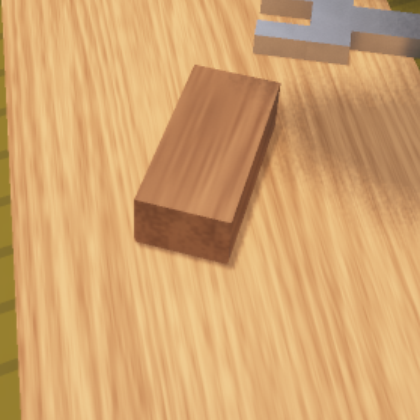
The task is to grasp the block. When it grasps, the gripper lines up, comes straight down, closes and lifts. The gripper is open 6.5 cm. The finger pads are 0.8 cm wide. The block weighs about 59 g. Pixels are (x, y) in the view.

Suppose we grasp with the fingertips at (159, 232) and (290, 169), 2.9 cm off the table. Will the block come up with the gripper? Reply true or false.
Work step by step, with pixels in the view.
Way in: clear.
Between the pads: nothing. They close 0.2 cm short of it.
Answer: false
